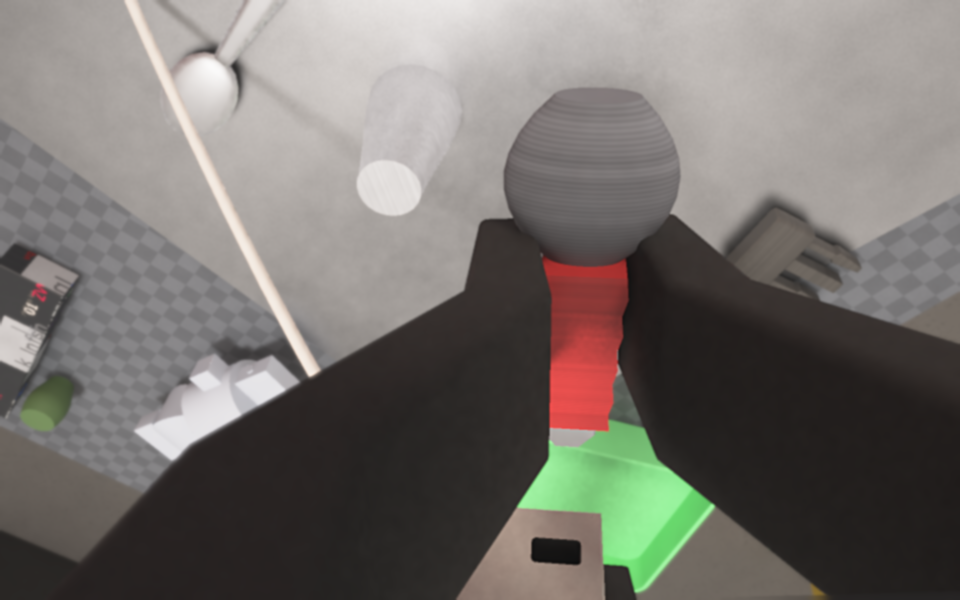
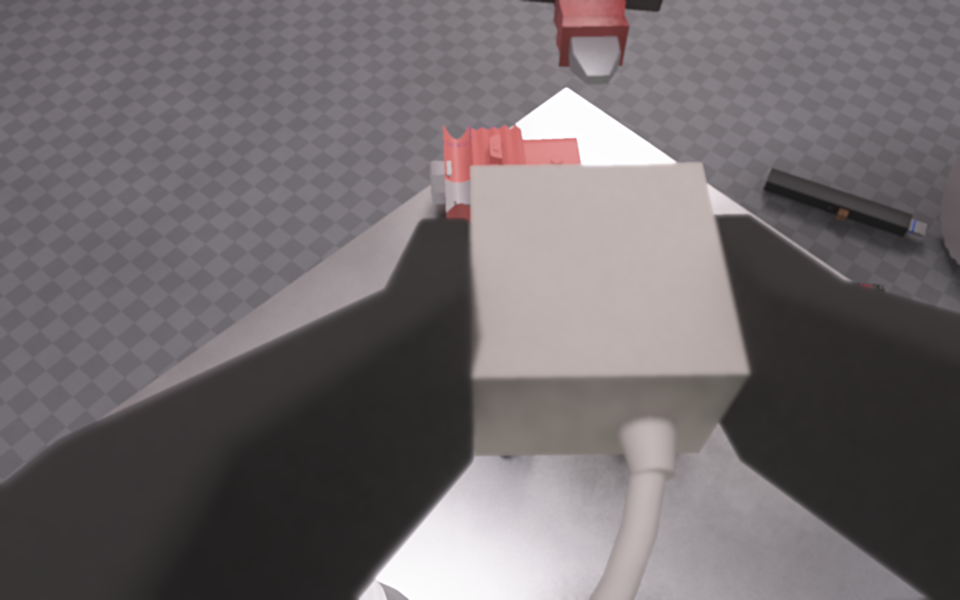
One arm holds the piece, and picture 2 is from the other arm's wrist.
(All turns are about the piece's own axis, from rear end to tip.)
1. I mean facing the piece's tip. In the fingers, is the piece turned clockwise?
no
